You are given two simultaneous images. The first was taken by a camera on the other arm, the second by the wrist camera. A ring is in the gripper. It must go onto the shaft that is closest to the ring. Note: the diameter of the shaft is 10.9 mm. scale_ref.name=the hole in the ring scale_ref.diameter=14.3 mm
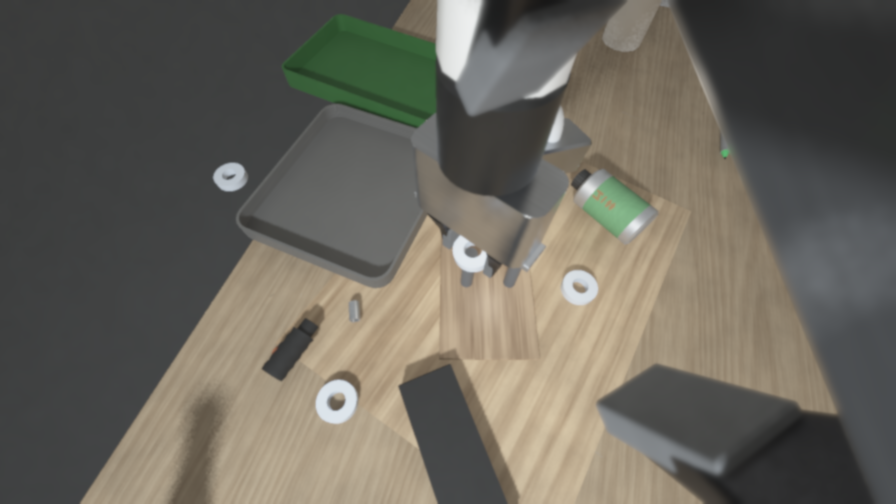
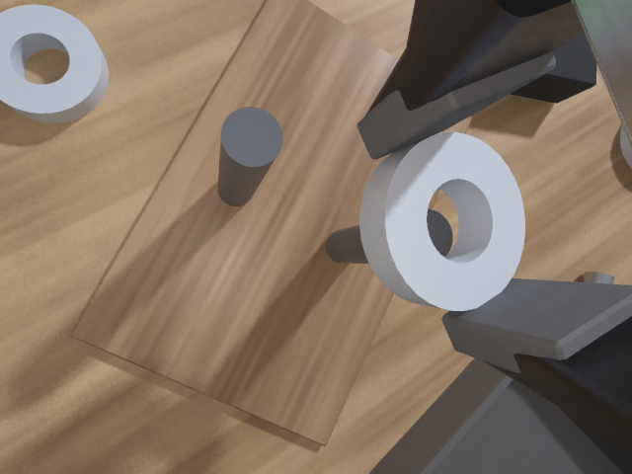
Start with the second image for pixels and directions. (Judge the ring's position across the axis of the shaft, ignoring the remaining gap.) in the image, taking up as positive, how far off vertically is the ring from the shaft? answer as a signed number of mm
+2 mm
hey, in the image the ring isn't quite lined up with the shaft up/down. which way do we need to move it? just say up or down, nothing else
down
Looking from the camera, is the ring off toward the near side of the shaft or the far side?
Near side
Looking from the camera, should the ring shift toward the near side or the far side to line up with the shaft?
Far side
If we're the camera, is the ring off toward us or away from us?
toward us
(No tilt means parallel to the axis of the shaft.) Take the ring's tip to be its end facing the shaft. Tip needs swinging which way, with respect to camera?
Away from the camera.
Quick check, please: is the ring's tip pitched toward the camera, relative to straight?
Yes
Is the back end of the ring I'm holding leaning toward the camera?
No.
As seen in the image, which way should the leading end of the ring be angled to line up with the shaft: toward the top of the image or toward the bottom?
bottom
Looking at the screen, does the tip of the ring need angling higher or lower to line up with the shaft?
Lower
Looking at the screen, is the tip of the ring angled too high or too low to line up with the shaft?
Too high
